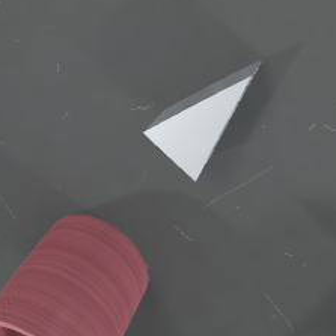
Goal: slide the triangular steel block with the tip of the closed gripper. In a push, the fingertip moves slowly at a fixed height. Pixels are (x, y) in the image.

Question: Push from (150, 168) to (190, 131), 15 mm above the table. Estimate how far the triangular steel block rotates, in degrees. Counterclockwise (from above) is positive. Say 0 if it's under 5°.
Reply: 0
